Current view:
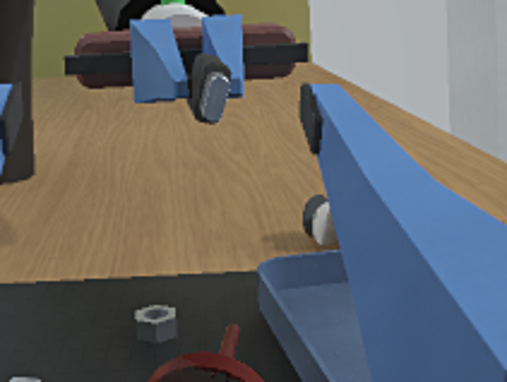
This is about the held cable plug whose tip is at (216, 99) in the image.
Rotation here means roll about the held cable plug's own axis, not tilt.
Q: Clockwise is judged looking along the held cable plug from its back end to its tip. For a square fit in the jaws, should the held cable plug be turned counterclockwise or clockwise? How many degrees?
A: clockwise, 16°
